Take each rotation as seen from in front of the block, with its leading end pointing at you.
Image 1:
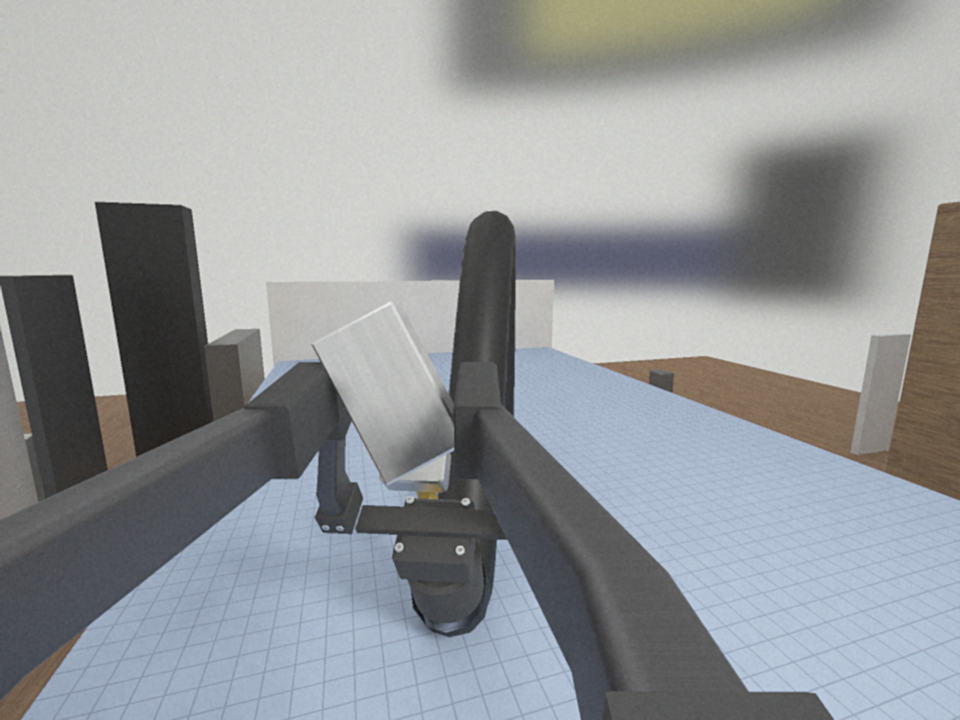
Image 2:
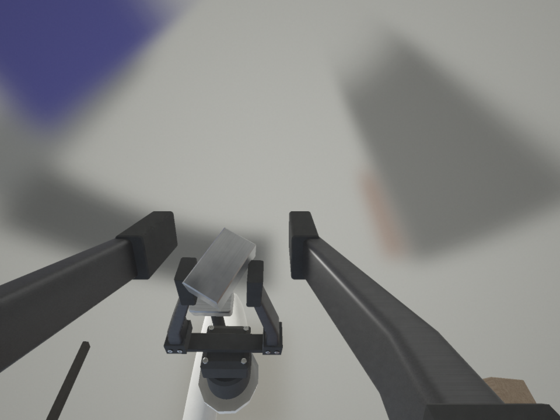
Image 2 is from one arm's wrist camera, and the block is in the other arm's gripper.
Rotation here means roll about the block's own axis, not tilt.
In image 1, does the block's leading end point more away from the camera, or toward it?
Away
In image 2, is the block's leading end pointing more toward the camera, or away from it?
Toward
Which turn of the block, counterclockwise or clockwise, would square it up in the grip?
Counterclockwise
